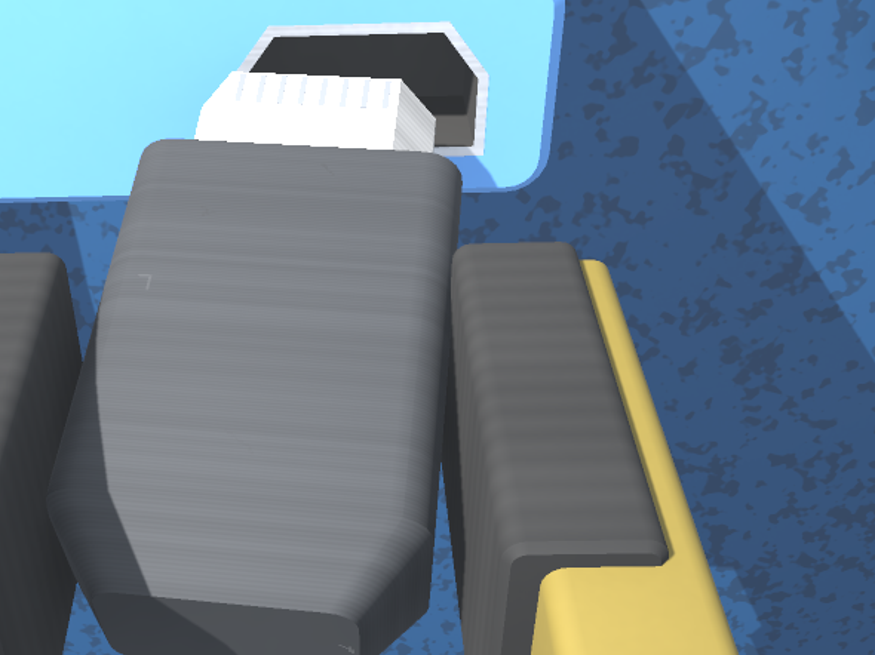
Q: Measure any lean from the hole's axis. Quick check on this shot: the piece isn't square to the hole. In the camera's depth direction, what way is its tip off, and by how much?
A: Toward the camera, 16°
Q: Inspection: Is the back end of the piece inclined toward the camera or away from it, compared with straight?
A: The back end is inclined 16° away from the camera.
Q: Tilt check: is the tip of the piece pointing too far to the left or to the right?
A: right
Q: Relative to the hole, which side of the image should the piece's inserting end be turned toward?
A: Left
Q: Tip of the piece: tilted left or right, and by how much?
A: Right by 8°
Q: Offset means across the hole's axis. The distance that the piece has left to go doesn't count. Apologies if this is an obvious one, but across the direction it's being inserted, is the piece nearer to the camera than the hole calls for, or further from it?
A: further
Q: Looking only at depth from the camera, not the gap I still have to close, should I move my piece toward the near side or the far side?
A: Toward the near side.
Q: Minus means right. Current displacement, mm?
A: 4 mm
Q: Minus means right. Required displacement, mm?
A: -4 mm
